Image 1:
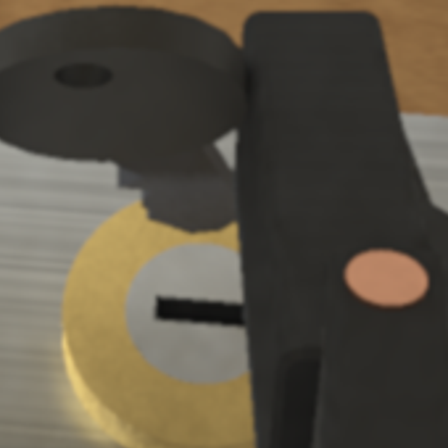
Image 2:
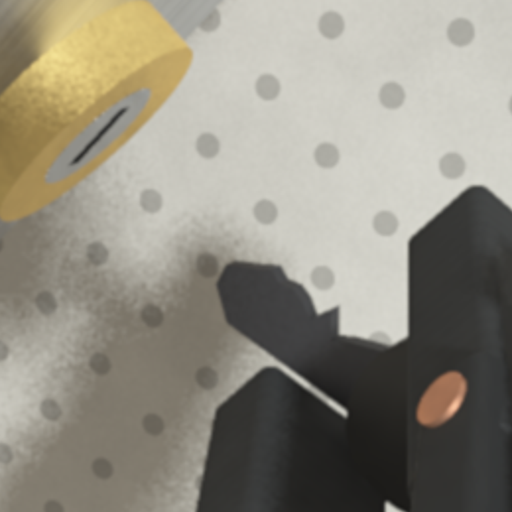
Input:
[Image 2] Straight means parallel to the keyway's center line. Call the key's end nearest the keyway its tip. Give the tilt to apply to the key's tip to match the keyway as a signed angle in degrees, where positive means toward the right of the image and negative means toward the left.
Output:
+11°
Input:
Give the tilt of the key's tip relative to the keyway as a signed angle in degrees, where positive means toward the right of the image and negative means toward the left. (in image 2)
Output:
-11°
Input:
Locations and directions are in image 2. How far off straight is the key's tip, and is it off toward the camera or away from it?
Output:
14°, away from the camera
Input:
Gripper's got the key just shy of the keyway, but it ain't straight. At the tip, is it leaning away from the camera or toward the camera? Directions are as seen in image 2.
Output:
Away
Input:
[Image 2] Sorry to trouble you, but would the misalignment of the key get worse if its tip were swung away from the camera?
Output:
Yes
